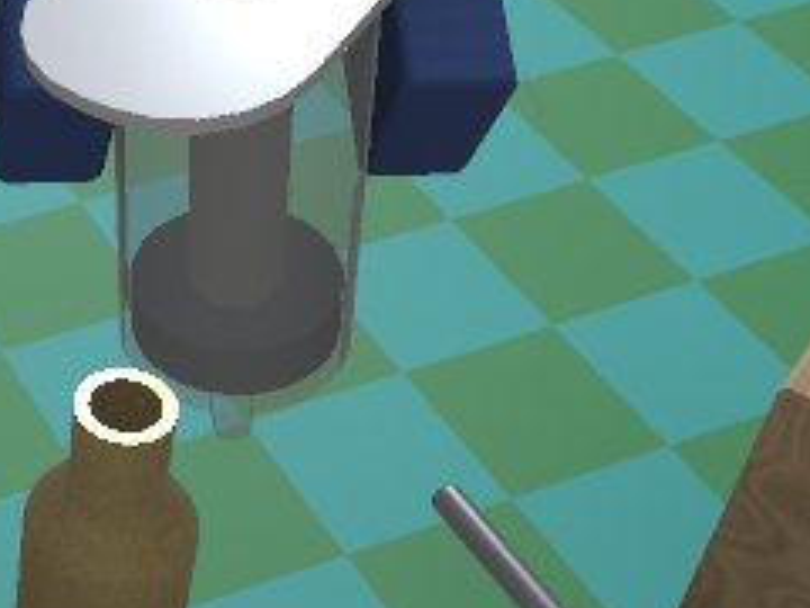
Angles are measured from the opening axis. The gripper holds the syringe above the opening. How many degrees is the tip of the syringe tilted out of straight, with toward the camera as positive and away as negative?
-3°
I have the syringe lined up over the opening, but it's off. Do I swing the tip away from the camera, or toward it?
Toward the camera.
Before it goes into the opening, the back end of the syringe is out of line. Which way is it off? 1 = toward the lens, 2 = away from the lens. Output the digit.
1
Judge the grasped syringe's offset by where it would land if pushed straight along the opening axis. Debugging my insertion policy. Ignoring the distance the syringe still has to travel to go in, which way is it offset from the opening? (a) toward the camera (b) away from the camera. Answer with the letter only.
a
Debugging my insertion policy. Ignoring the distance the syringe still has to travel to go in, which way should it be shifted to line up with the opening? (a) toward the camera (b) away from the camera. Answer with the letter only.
b
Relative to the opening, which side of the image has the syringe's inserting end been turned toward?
Right
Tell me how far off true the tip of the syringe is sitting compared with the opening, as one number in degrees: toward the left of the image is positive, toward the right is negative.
-6°
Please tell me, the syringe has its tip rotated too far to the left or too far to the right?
Too far to the right.
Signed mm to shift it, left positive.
11 mm
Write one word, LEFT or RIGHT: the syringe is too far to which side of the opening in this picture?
RIGHT
